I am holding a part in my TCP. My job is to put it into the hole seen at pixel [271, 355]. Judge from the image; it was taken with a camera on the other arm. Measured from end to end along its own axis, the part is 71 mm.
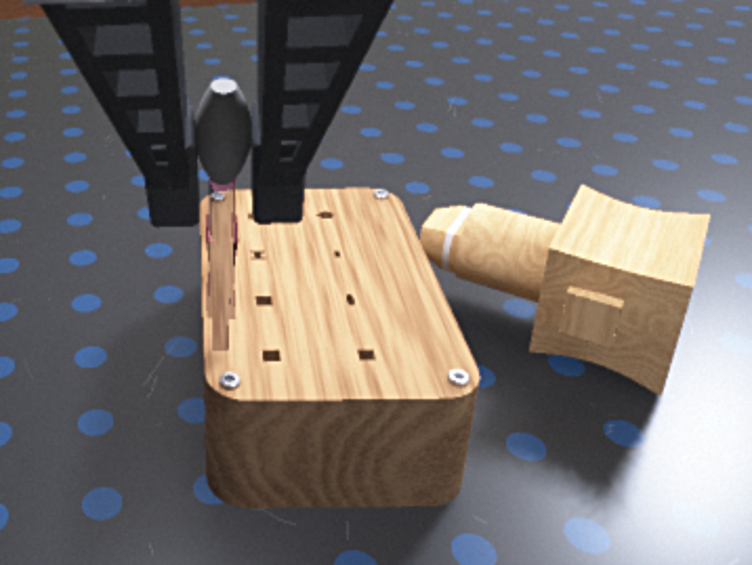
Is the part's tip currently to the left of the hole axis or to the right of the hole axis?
Left

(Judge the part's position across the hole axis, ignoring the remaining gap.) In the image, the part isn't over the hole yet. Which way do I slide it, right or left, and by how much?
Right, 12 mm

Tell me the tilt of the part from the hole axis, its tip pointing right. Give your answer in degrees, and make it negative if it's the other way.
-1

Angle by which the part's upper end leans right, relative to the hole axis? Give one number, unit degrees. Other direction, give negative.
1

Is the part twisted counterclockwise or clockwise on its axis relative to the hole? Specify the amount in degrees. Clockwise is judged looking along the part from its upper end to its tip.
Can't tell exactly from this view: probably between 17° clockwise and 30° counterclockwise. A closer look or another angle would help.

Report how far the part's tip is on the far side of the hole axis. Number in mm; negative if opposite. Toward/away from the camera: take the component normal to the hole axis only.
1

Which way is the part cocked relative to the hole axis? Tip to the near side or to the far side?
Far side

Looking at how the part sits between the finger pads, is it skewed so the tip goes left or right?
Left

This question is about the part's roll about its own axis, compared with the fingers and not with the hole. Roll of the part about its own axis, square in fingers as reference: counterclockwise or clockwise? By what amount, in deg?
Hard to tell from this view: somewhere between 14° clockwise and 33° counterclockwise. A closer look or another angle would help.

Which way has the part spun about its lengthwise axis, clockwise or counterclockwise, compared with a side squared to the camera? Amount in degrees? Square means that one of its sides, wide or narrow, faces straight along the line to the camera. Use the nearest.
Hard to tell from this view: somewhere between 33° clockwise and 14° counterclockwise. I'd look again from closer, or from another side.

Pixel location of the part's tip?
(220, 345)

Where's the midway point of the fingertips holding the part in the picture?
(225, 203)

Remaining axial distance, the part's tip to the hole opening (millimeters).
2 mm

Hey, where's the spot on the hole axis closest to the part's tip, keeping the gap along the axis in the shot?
(271, 349)

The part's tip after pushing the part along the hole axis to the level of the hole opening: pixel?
(220, 351)

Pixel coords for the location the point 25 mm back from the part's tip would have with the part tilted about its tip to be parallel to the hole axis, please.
(220, 254)
